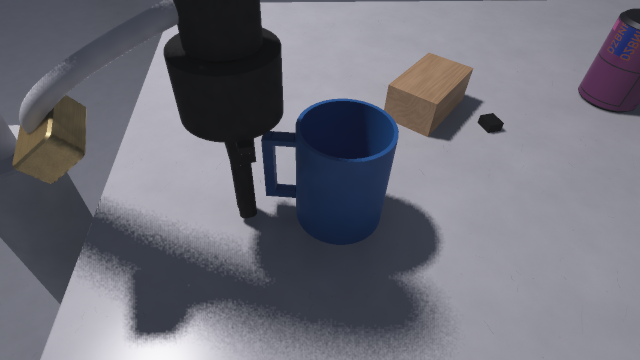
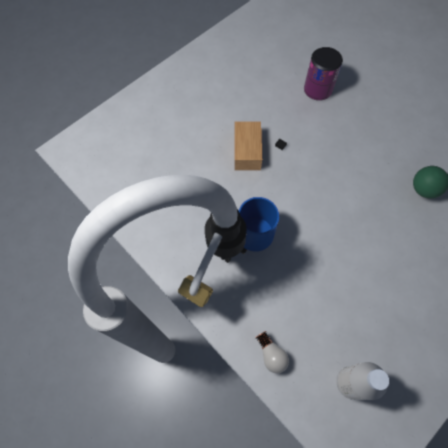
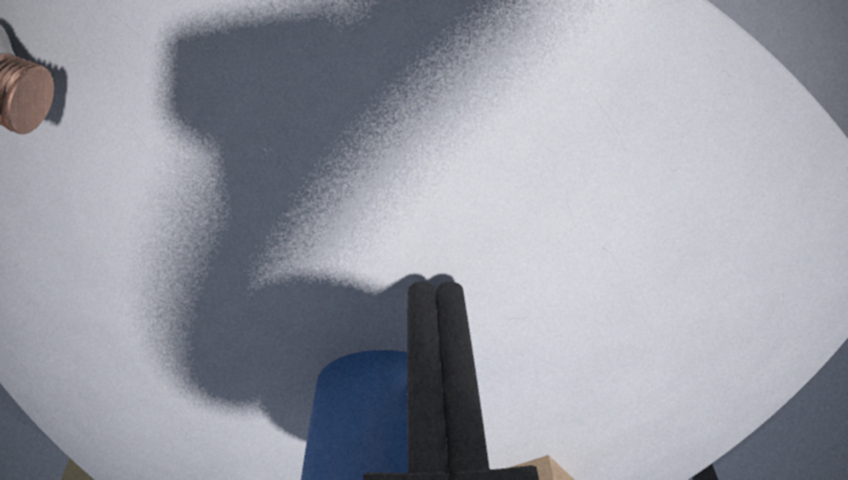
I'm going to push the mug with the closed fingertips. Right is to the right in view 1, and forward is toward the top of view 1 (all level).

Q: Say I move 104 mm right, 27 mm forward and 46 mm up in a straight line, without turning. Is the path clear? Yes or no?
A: No
